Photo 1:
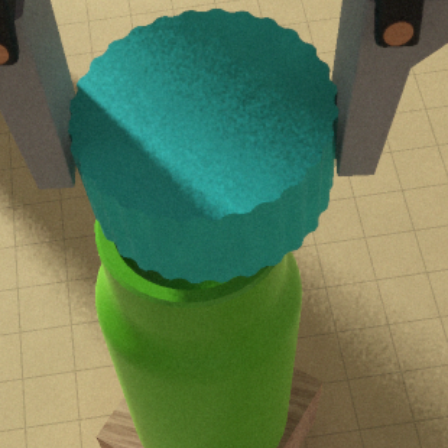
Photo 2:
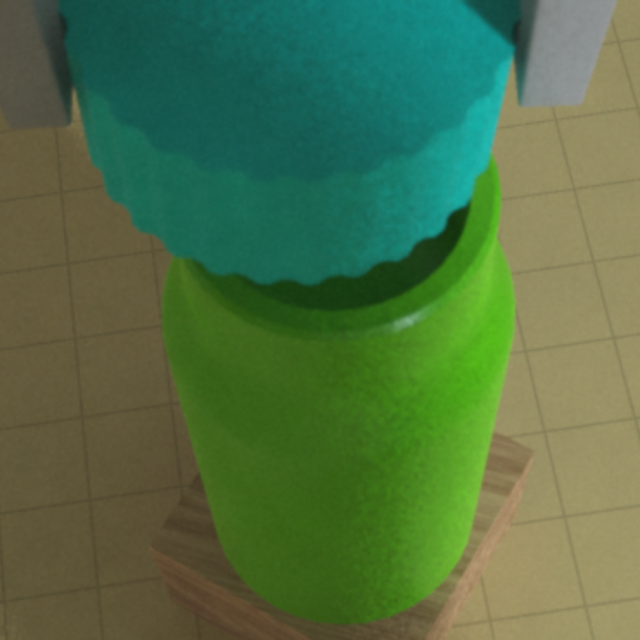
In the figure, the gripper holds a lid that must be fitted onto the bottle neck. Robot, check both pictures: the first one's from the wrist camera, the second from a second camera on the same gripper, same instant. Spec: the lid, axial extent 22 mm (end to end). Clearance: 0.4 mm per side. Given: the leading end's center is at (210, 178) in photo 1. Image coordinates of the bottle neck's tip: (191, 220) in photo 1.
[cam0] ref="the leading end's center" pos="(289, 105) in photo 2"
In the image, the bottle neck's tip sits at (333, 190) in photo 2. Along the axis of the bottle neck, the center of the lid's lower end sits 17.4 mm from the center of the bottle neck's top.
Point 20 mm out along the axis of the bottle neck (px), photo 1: (185, 166)
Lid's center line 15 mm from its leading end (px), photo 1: (204, 131)
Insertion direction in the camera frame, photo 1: [0.04, 0.40, 0.91]
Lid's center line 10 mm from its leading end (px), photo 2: (290, 54)
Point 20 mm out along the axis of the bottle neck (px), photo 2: (331, 100)
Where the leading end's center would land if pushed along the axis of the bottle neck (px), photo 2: (295, 183)
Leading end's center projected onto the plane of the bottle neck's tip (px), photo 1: (213, 225)
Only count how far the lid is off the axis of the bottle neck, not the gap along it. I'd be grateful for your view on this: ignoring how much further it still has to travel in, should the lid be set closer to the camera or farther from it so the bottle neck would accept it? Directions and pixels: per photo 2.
closer
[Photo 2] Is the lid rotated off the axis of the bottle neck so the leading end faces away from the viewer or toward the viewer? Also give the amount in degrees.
0°
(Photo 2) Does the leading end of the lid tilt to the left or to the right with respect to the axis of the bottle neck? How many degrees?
3° left
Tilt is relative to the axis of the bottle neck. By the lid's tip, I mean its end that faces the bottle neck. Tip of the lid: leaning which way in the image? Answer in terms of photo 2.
Left
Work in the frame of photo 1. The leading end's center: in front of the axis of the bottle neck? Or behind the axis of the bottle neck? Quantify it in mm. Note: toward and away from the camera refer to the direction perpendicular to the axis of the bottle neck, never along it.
1.8 mm in front
